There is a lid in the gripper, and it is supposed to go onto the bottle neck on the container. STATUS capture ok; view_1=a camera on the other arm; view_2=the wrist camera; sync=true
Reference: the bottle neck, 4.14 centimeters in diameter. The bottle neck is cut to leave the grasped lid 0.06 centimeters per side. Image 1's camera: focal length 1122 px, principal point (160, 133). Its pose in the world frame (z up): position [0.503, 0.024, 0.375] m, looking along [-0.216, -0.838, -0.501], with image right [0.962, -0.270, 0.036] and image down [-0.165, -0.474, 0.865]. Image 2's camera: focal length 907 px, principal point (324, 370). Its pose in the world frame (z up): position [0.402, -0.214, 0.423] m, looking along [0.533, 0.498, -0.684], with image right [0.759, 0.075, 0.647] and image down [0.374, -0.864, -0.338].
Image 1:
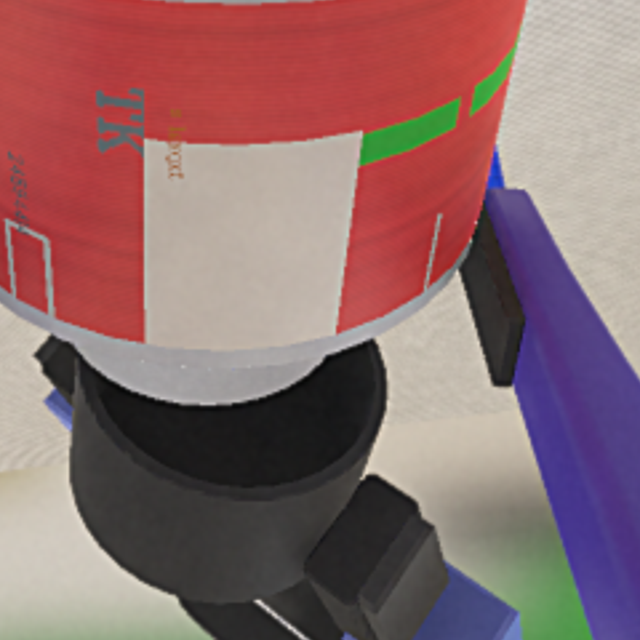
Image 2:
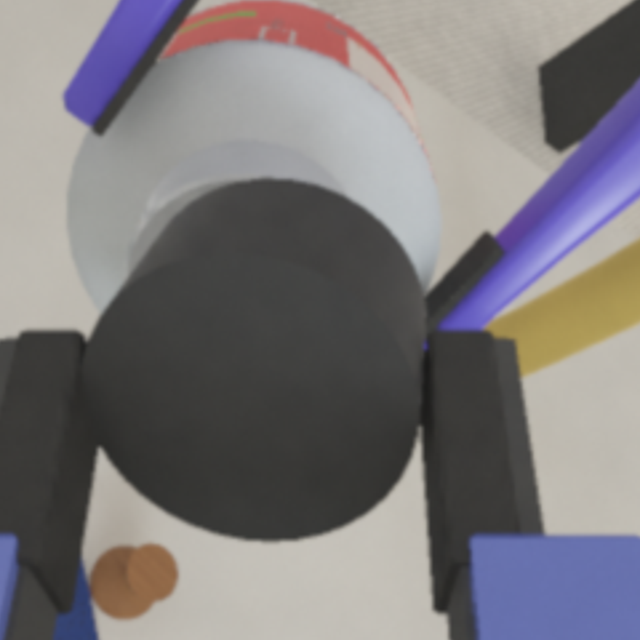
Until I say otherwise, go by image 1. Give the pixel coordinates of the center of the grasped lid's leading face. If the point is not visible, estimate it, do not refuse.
(233, 360)

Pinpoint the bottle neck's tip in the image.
(201, 299)

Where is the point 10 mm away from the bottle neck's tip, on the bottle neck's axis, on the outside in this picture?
(199, 347)

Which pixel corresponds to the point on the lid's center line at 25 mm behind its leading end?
(212, 456)

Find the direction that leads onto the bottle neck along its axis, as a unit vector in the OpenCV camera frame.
[0.00, -0.81, -0.58]

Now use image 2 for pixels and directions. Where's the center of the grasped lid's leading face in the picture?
(281, 315)

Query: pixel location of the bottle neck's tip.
(245, 293)

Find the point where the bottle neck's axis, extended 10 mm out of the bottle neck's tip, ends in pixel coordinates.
(240, 320)

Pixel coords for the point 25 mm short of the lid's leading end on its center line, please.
(252, 399)

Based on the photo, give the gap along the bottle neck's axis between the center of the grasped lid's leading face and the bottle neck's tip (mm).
8.1 mm

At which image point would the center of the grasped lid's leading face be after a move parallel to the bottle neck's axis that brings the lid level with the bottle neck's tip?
(283, 293)

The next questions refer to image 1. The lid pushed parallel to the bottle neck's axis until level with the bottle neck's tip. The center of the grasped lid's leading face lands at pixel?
(235, 321)

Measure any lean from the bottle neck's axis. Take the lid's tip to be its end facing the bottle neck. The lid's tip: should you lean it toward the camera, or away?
away

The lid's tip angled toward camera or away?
toward
